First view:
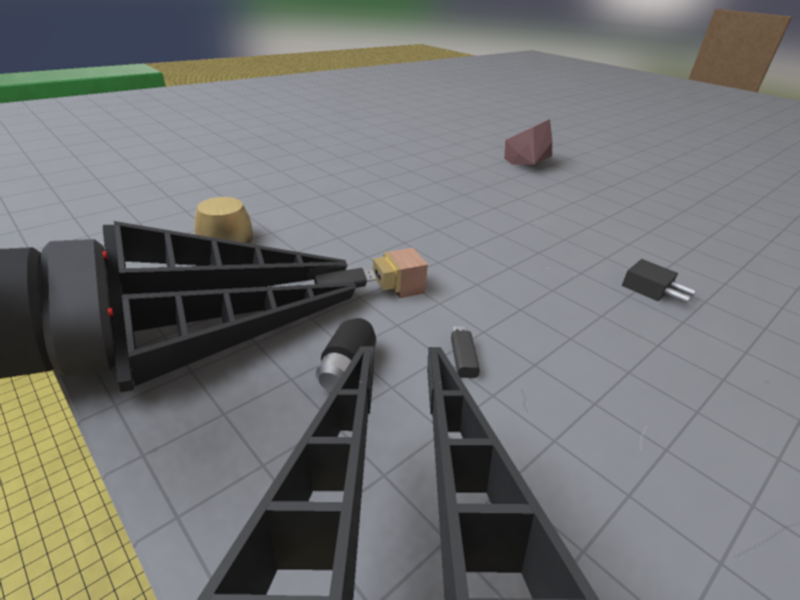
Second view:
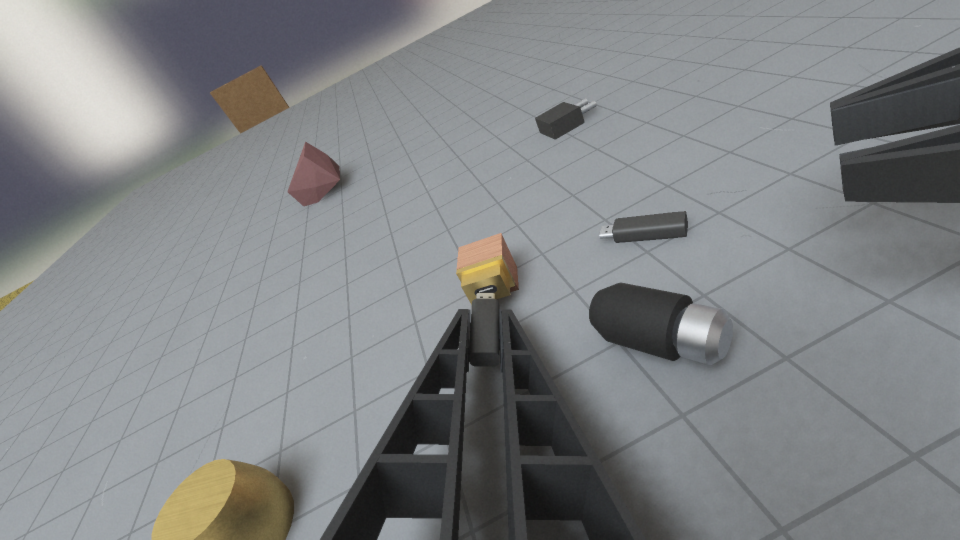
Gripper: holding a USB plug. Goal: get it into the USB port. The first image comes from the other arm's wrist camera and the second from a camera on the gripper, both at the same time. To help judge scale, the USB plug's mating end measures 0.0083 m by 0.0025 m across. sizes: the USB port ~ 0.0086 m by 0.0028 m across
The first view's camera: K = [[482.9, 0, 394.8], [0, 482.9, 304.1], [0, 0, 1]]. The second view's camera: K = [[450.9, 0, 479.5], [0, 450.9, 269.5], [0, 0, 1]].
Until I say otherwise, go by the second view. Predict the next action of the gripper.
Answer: Twist the USB plug 22.8 degrees counterclockwise, as seen from its tail end. Then slide it straight in.
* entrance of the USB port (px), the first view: x=377, y=274
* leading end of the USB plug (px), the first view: x=374, y=275
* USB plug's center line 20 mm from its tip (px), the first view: x=344, y=280
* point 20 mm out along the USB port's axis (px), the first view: x=348, y=279
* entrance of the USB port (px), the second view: x=485, y=290
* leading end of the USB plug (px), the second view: x=485, y=294
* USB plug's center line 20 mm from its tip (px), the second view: x=485, y=326
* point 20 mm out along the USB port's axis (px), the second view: x=485, y=321
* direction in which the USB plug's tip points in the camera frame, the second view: [0.02, -0.60, 0.80]
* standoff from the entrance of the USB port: 2.6 mm
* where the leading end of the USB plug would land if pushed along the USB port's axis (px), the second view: x=485, y=290
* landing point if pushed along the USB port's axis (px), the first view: x=377, y=274

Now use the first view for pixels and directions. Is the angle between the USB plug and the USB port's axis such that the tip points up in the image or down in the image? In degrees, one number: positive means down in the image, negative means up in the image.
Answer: 0.3
